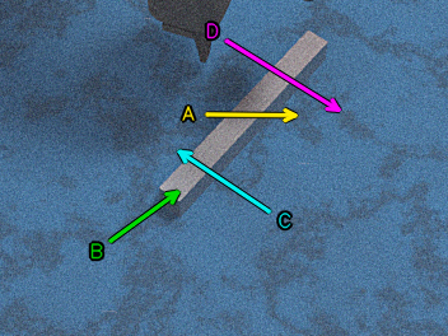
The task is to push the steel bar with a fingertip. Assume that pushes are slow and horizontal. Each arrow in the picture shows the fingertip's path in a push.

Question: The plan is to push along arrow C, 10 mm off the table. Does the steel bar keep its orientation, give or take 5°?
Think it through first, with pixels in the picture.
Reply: The push goes from [269, 211] to [179, 151].
In the picture, it goes mostly left.
The center of mass is at [246, 120].
The push's line passes below the center of mass.
Pushing left, below the center of mass, turns it clockwise.
Answer: No
